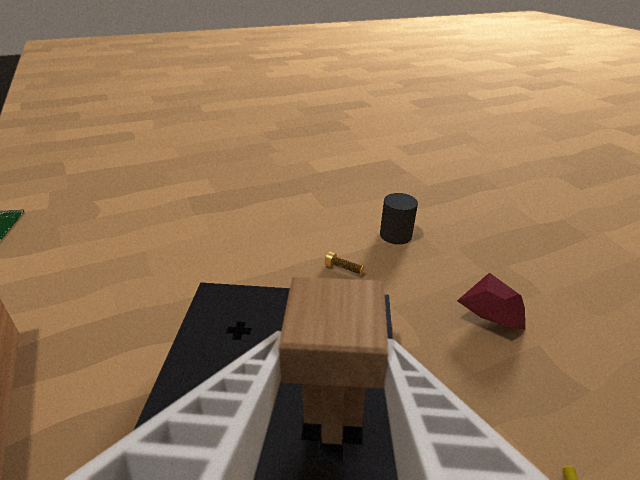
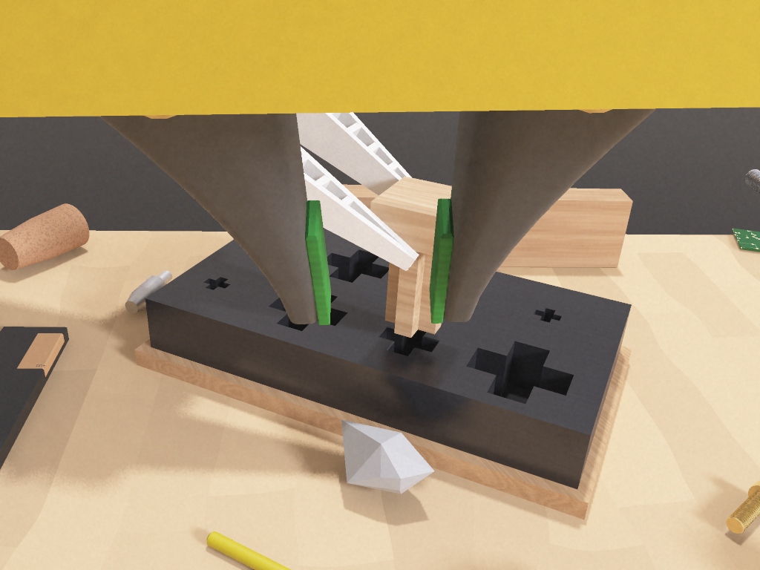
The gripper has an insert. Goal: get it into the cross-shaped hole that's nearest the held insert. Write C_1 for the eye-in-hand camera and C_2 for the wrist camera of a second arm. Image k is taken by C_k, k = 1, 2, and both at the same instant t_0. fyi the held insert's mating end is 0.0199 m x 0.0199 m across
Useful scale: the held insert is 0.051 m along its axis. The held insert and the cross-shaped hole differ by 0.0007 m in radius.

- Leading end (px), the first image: [333, 416]
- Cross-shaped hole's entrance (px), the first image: [332, 430]
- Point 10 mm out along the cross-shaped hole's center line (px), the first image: [333, 414]
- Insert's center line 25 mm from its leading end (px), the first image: [334, 369]
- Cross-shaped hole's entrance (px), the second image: [408, 338]
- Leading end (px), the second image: [412, 323]
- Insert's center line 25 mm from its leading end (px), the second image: [418, 263]
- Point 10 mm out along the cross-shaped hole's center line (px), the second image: [410, 316]
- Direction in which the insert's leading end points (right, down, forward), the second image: [-0.06, 0.88, 0.47]
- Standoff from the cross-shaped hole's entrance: 7 mm
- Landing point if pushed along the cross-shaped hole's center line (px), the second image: [411, 339]
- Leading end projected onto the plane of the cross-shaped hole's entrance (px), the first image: [332, 427]
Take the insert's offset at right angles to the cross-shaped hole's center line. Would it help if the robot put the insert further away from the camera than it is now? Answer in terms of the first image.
No
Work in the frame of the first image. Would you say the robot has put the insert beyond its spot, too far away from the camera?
Yes
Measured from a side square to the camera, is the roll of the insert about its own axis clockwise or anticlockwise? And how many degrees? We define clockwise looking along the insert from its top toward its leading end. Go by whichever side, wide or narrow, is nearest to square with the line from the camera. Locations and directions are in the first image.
1.7° clockwise
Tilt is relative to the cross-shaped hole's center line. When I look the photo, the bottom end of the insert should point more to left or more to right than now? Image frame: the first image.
left
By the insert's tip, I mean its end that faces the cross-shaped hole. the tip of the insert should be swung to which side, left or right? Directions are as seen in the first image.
left
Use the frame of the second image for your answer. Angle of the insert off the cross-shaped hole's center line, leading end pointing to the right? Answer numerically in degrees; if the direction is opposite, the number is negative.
-0.4
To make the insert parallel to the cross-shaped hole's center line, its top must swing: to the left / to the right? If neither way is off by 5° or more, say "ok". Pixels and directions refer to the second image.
ok
